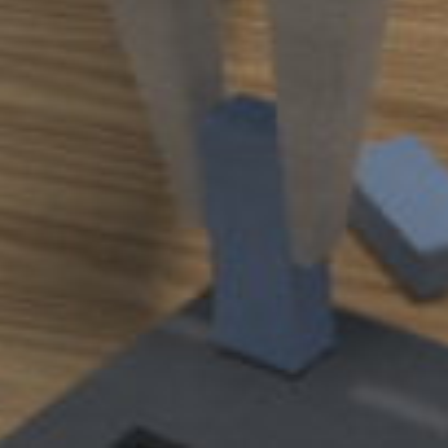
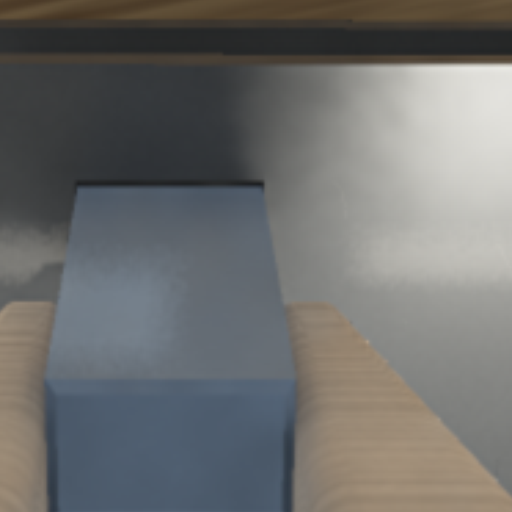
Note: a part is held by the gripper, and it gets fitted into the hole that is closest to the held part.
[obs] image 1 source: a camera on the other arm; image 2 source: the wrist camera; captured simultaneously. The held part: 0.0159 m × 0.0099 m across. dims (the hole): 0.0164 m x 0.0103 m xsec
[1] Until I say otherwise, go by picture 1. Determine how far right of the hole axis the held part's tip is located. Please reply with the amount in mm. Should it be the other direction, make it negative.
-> 0

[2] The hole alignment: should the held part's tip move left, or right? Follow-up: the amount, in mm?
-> 0 mm

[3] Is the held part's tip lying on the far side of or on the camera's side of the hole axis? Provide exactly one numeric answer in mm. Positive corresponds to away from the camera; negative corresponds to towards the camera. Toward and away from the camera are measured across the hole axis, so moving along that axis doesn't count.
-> 0

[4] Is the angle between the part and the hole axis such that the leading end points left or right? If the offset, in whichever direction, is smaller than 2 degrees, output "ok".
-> ok

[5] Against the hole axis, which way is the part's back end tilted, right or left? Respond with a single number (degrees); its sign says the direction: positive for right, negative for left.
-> +1
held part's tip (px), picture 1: (275, 349)
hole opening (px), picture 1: (275, 350)
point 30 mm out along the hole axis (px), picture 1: (261, 179)
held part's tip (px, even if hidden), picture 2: (170, 238)
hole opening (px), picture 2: (169, 237)
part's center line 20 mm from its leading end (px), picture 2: (170, 329)
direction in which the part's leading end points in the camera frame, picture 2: [-0.01, -0.32, 0.95]
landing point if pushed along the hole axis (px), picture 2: (170, 237)
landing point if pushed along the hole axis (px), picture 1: (275, 350)
